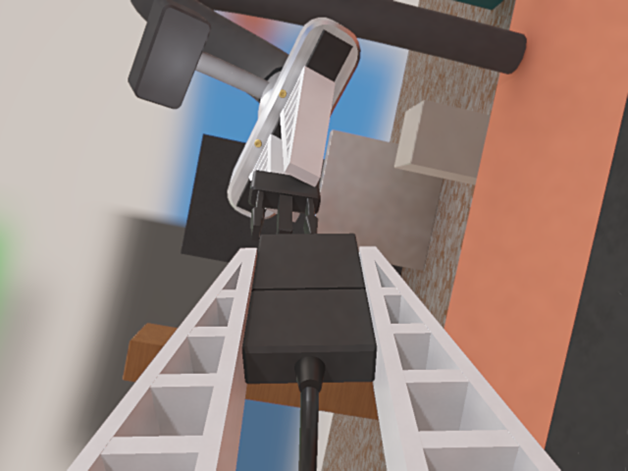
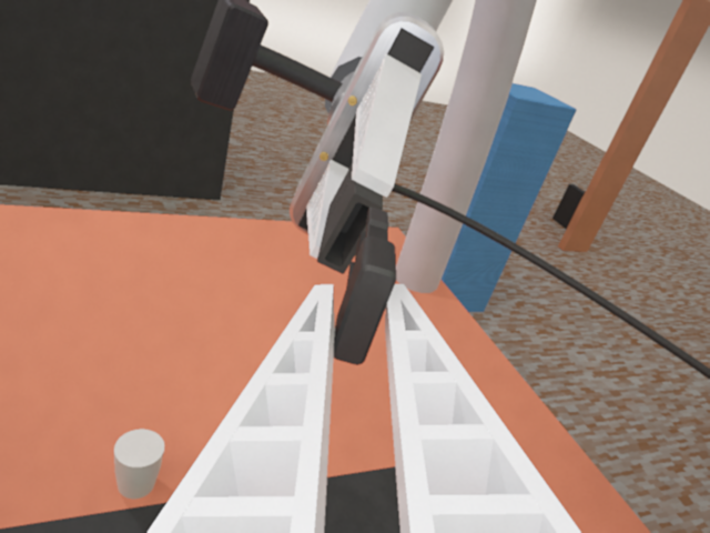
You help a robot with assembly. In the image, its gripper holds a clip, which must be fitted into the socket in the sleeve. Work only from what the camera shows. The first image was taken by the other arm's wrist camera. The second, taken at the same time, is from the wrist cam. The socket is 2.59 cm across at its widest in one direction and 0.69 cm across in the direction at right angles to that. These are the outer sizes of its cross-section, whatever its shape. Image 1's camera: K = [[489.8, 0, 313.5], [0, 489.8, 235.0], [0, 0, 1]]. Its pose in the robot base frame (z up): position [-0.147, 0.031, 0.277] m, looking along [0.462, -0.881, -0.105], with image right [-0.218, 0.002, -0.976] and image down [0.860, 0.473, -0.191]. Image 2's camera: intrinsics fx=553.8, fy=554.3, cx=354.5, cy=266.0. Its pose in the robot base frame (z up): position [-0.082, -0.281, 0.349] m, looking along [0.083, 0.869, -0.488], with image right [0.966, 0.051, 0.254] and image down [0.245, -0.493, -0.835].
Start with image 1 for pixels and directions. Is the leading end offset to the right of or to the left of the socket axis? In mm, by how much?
8.2 mm left

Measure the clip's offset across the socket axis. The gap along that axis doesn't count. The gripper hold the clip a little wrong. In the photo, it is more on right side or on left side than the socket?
Left side

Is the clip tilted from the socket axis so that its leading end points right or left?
right

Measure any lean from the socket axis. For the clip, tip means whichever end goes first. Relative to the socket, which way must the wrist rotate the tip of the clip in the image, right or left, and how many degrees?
Left, 2 degrees

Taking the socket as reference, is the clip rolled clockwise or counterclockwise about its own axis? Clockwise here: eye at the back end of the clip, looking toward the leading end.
counterclockwise

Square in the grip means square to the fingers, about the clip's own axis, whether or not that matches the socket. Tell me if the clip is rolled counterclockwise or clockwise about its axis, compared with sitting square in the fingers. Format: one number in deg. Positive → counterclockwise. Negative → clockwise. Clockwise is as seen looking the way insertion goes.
-18

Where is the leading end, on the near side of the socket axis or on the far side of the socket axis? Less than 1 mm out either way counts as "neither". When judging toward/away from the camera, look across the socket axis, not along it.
far side

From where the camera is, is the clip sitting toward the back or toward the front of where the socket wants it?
back
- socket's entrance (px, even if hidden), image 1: (308, 249)
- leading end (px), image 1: (284, 237)
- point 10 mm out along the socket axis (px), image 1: (308, 234)
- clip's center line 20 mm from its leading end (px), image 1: (284, 211)
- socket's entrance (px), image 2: (348, 235)
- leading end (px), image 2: (368, 240)
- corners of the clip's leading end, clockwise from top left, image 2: (369, 206), (388, 212), (366, 272), (349, 267)
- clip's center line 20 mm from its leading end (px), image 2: (366, 268)
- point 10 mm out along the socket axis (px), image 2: (347, 248)
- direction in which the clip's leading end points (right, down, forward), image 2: [0.05, -0.45, 0.89]
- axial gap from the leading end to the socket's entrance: 15.3 mm
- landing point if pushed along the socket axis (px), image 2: (369, 221)
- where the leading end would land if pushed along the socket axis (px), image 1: (282, 259)
